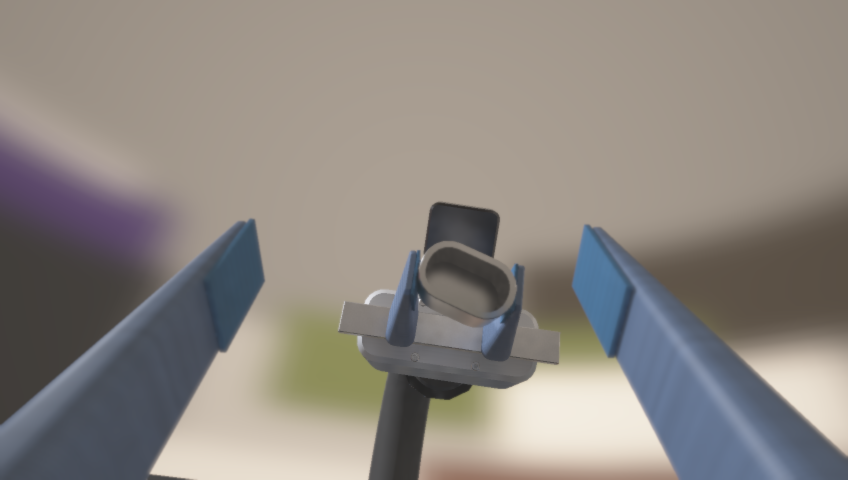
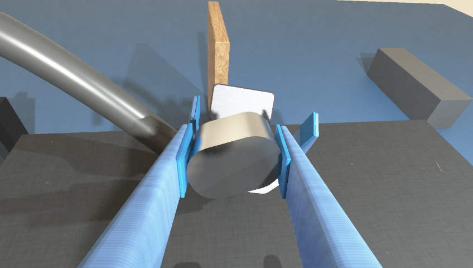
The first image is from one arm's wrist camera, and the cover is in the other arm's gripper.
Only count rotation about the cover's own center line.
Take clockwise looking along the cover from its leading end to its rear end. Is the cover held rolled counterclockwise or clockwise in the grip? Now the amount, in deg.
17 degrees clockwise
